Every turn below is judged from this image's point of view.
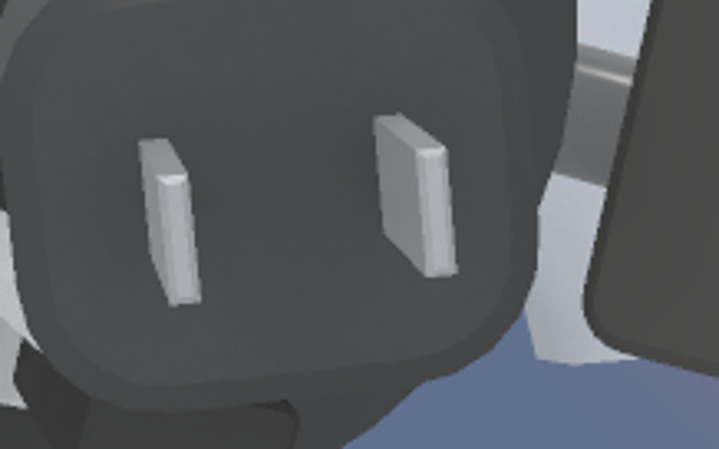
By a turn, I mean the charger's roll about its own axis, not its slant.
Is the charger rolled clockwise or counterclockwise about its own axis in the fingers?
Counterclockwise
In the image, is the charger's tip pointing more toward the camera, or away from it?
Toward
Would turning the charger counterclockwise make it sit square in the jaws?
No
